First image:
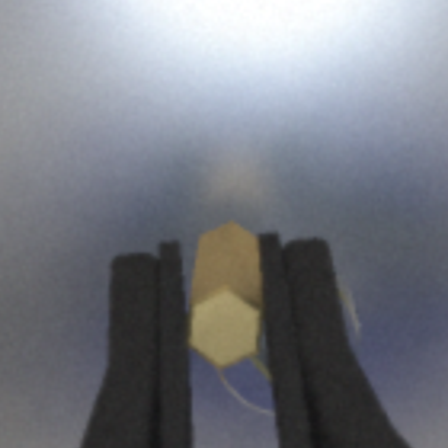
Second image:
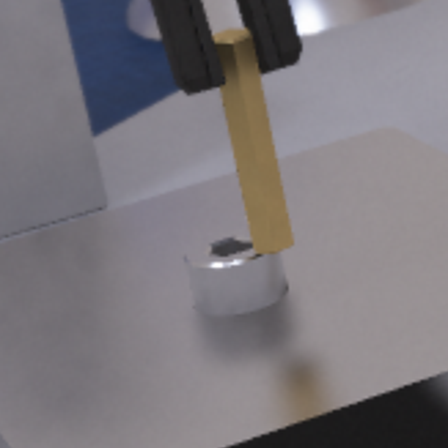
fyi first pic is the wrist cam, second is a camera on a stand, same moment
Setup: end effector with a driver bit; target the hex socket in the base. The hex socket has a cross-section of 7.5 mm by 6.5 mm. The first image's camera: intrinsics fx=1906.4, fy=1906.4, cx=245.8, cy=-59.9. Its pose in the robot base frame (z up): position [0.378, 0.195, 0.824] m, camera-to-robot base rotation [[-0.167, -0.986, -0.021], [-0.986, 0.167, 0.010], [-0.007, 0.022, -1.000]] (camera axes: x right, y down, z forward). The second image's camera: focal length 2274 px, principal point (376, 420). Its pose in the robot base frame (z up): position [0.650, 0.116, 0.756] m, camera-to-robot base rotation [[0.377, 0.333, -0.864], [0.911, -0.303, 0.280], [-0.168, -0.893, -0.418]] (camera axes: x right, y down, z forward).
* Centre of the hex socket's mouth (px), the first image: (285, 342)
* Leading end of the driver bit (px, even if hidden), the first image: (229, 255)
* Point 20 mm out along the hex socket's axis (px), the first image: (289, 396)
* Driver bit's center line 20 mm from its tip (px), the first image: (226, 296)
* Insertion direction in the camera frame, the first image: [0.01, -0.02, 1.00]
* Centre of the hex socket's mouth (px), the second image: (230, 246)
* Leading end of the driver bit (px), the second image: (273, 246)
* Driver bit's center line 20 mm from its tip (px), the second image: (247, 119)
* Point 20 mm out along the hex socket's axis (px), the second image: (203, 121)
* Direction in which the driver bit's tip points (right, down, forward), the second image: [0.17, 0.89, 0.43]
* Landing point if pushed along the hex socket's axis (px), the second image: (275, 255)
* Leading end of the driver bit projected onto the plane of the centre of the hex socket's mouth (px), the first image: (229, 252)
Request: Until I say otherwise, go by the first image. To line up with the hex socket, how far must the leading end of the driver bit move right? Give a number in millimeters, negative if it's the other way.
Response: 5.5
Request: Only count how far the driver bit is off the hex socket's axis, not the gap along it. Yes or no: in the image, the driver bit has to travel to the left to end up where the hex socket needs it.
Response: No
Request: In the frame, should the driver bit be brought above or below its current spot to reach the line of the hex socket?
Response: Below
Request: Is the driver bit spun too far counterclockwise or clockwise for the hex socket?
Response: Counterclockwise
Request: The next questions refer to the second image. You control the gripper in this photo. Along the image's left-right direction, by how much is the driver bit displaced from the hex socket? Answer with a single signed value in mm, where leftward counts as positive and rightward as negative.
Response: -6.3 mm
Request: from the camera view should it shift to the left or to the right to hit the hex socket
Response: to the left
